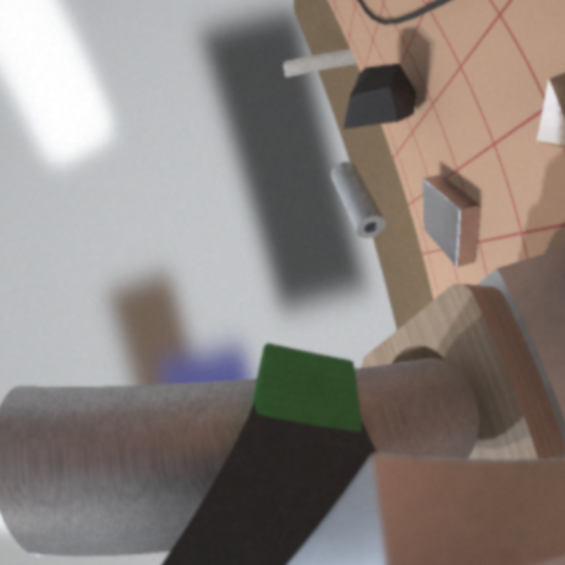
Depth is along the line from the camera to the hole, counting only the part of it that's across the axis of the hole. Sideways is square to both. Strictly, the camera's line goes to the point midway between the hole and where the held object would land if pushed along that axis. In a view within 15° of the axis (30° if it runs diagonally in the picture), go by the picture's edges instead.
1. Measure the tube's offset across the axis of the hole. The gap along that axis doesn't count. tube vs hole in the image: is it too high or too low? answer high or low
low

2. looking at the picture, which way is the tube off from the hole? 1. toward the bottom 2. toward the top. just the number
1

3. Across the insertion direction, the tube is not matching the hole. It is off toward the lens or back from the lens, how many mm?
Toward the lens, 12.2 mm.
